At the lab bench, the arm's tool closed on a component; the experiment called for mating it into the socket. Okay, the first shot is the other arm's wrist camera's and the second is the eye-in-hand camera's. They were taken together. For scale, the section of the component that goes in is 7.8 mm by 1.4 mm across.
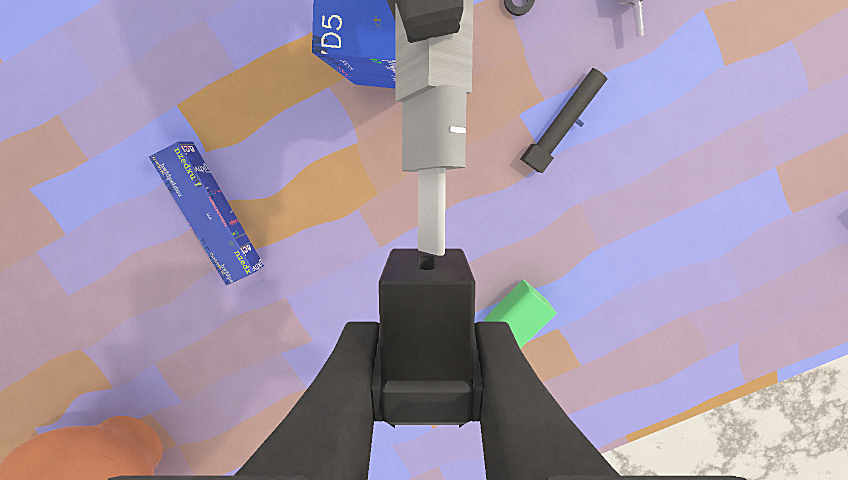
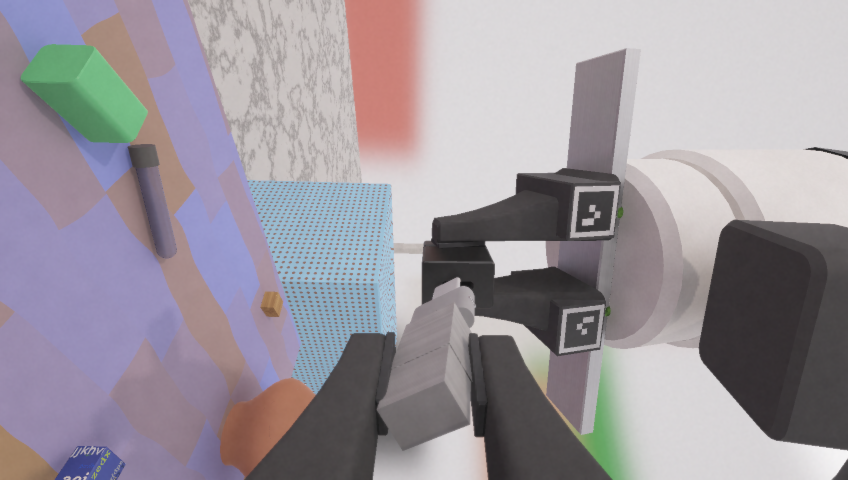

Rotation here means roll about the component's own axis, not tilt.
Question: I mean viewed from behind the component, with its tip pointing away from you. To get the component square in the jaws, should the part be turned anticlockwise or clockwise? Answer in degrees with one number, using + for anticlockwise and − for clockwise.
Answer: -30
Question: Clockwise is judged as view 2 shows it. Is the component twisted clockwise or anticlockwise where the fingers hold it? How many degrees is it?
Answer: anticlockwise, 30°
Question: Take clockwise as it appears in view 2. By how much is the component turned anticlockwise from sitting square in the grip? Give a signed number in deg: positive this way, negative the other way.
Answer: 30
